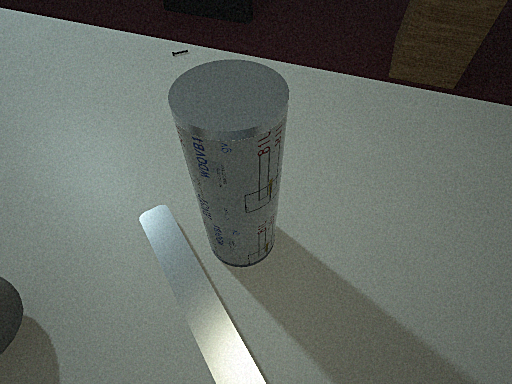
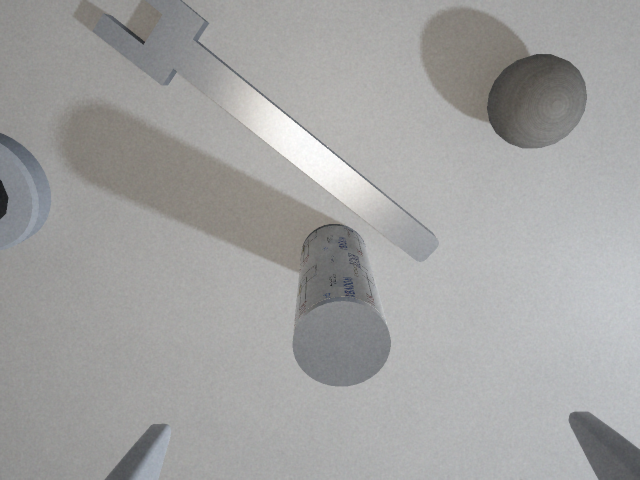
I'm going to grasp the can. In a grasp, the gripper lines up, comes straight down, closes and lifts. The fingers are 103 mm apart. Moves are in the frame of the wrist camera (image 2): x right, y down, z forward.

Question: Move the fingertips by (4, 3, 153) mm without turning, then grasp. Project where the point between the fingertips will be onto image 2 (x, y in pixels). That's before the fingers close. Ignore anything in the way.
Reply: (349, 326)

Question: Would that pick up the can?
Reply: Yes.

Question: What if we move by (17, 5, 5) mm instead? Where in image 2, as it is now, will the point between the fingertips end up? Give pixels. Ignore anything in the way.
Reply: (432, 435)

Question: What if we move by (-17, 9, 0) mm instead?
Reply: (303, 459)

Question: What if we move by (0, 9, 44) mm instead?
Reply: (356, 400)

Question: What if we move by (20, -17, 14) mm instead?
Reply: (432, 344)
